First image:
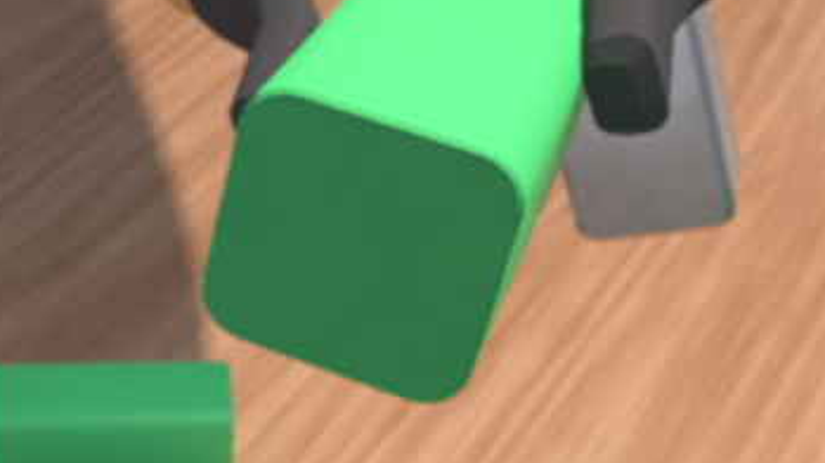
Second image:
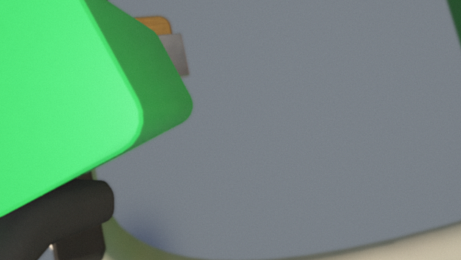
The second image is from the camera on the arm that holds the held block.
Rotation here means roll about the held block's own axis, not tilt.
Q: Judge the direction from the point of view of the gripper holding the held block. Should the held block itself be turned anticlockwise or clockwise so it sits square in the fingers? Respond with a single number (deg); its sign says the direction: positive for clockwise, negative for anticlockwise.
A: 28
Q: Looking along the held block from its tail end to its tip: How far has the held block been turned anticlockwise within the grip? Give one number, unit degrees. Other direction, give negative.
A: 28
